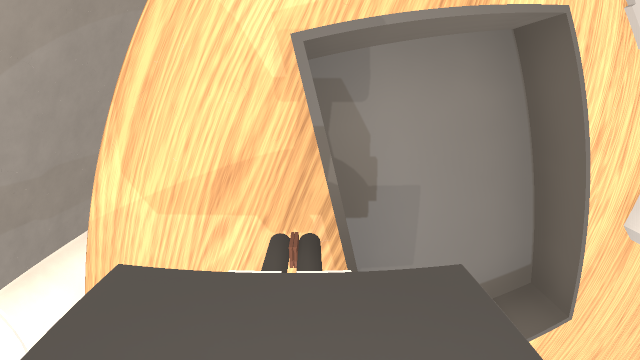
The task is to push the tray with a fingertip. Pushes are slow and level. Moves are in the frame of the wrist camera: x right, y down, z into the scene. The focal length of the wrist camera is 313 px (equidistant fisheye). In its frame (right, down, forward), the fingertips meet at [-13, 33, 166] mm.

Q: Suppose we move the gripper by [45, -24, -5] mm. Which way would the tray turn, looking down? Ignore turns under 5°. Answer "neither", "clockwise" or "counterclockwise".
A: clockwise

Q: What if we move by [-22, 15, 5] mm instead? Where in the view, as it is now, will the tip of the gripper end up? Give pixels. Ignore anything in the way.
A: [257, 263]

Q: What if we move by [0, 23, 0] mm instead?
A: [295, 281]
